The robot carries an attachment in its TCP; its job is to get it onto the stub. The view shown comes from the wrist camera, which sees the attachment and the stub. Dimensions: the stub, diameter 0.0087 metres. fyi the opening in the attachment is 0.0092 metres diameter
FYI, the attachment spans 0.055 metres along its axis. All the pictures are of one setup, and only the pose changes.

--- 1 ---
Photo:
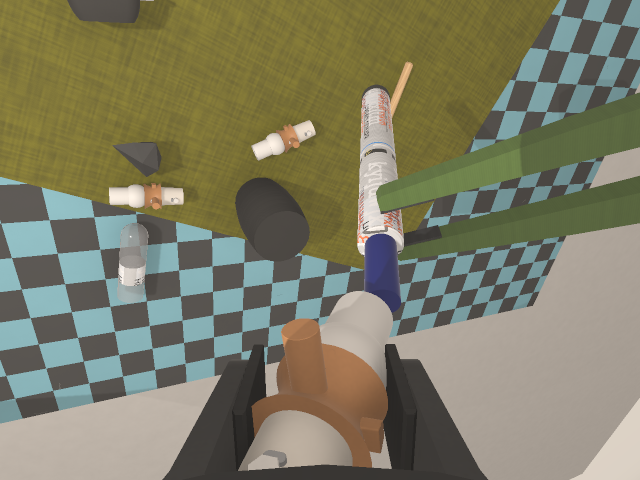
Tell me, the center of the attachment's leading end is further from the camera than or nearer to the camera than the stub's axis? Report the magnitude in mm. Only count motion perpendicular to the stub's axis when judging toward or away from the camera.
0 mm
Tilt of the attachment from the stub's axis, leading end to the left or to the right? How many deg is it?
13° right
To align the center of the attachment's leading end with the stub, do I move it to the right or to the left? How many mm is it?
4 mm right
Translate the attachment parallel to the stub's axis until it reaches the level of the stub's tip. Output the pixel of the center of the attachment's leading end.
(363,302)

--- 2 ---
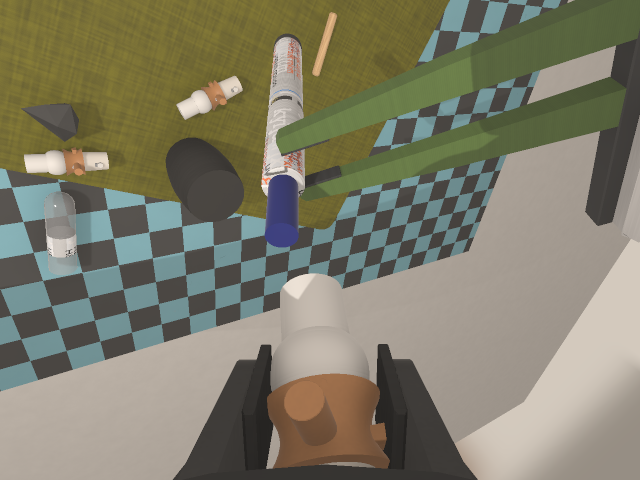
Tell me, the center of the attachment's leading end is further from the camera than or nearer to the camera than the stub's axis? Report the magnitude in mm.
2 mm nearer
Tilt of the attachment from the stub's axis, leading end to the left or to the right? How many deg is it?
3° left
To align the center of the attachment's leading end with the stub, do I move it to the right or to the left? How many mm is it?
7 mm left
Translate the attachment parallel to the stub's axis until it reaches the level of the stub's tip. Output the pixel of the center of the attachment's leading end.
(308,229)

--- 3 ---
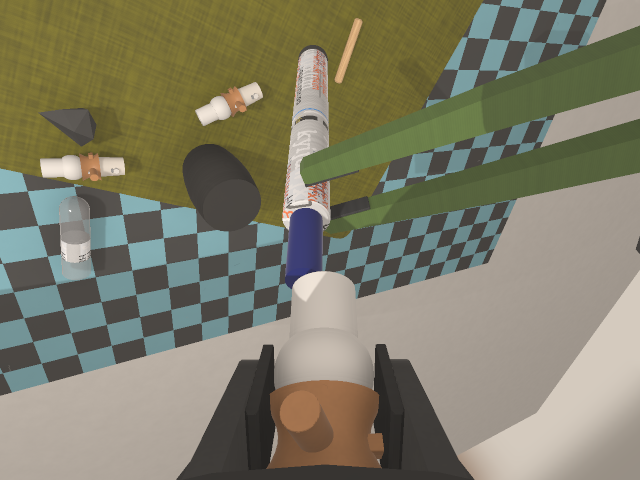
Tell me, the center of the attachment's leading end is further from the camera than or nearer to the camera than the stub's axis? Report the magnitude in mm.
3 mm nearer
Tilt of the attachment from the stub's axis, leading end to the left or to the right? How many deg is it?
0°
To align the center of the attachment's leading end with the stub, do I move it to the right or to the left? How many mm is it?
5 mm left
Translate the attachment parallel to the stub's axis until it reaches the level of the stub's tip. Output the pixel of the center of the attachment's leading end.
(323,273)

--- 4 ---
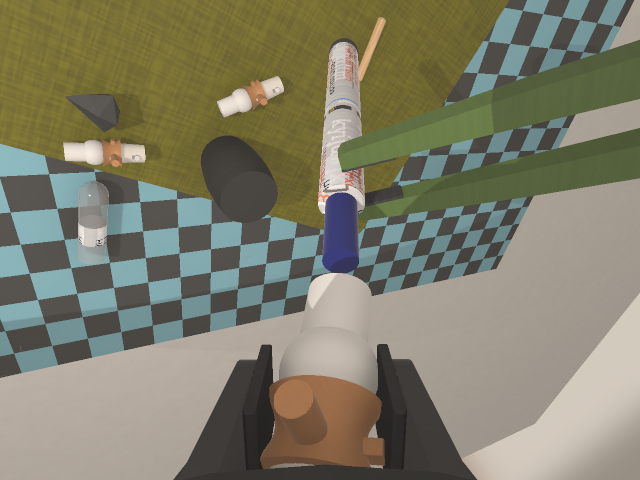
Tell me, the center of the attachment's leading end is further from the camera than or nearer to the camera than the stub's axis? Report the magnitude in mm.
0 mm
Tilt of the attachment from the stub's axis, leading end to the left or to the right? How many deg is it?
6° right
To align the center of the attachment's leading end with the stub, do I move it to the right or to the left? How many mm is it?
0 mm
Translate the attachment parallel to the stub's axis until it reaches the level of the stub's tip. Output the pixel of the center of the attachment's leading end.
(340,261)

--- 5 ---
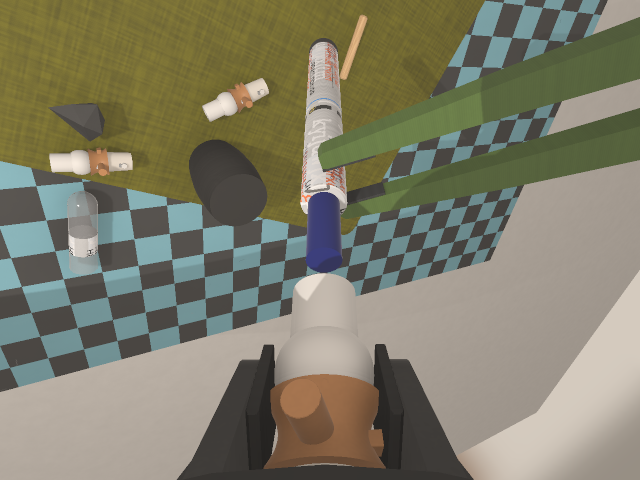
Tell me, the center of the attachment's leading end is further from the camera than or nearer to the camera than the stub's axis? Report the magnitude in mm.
0 mm
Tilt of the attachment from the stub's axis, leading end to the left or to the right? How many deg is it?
0°
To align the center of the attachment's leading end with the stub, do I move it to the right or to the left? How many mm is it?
0 mm
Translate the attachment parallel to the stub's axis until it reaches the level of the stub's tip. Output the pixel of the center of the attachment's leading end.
(324,260)

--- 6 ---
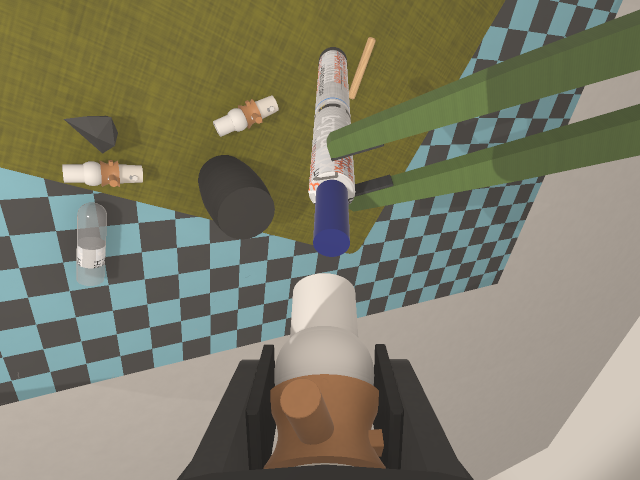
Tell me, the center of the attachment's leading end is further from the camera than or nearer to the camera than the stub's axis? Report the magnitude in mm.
4 mm further
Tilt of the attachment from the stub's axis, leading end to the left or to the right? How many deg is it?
1° left
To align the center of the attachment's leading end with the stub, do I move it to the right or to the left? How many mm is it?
2 mm right
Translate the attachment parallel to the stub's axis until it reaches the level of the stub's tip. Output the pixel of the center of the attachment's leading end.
(325,256)

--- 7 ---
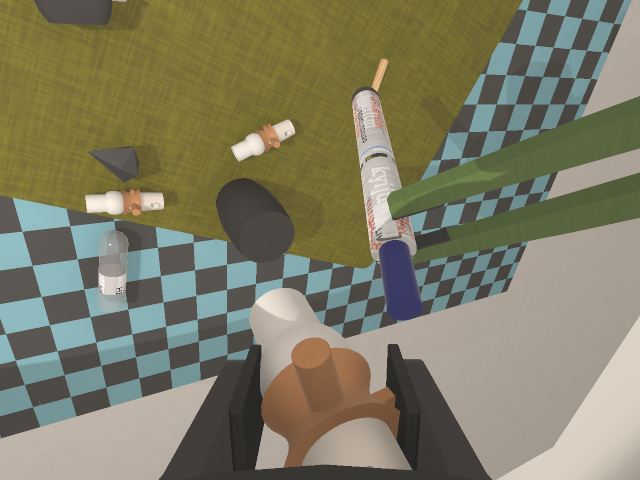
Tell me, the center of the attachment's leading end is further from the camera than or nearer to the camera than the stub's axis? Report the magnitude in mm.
6 mm nearer
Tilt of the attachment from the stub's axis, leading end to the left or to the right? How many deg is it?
22° left
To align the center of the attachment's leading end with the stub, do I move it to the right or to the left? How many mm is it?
30 mm right
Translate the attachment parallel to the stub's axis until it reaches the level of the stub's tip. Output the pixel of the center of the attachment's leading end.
(280,297)

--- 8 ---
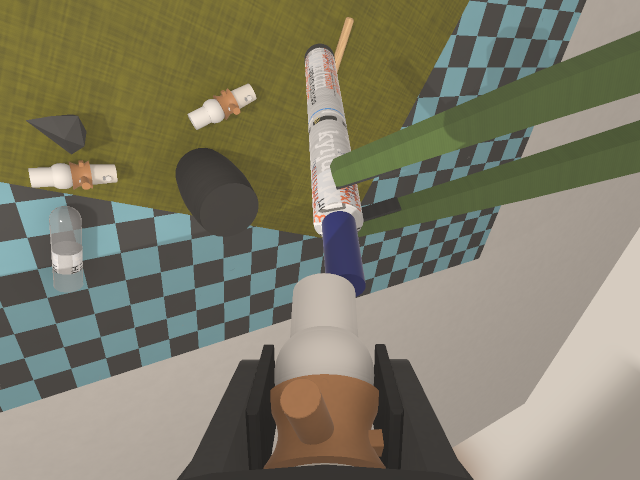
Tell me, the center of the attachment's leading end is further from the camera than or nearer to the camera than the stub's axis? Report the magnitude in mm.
1 mm further
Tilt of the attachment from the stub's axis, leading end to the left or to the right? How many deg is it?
3° right
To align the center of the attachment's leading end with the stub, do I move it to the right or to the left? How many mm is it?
5 mm right
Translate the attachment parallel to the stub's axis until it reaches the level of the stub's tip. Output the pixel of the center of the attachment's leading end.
(324,291)
